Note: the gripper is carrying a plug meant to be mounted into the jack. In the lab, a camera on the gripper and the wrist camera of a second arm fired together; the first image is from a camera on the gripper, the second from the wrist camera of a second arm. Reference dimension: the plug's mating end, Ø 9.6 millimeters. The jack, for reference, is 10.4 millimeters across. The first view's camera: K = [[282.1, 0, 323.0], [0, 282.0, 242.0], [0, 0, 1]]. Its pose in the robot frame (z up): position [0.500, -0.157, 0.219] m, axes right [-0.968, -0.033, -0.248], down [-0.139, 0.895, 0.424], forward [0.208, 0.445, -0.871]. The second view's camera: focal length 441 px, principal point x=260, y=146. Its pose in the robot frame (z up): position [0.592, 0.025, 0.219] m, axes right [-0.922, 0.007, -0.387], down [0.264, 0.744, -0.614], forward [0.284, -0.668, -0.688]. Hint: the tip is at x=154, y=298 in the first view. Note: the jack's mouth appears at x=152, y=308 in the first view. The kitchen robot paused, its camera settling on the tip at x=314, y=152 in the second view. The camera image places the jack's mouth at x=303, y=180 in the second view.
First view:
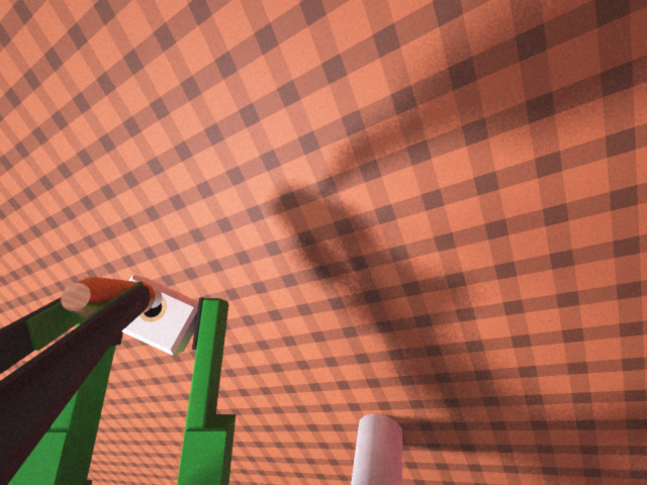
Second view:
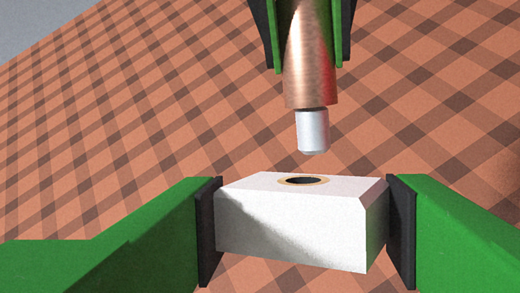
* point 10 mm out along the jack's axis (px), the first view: x=142, y=307
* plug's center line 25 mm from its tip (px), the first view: x=124, y=297
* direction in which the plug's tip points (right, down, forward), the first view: [-0.04, 0.21, 0.98]
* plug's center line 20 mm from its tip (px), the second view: x=309, y=84
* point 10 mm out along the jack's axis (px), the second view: x=302, y=145
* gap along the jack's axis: 7.2 mm
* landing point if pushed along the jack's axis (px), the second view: x=315, y=176
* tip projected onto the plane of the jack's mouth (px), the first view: x=160, y=299
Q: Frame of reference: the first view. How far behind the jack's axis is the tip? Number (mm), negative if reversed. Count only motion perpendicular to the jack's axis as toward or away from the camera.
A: -3.4
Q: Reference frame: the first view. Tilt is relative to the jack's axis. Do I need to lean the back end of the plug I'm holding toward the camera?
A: Yes.
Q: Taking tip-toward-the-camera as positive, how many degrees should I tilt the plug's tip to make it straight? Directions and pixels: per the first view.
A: -3 degrees
